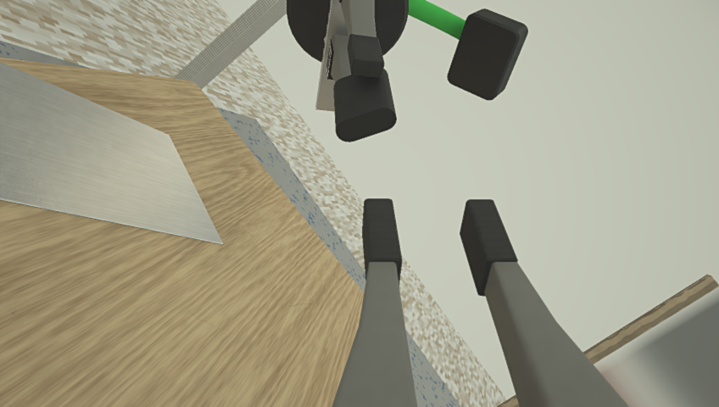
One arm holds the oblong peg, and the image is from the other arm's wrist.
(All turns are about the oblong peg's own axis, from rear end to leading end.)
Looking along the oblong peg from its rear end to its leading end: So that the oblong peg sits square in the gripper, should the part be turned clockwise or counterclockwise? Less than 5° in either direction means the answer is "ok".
Counterclockwise
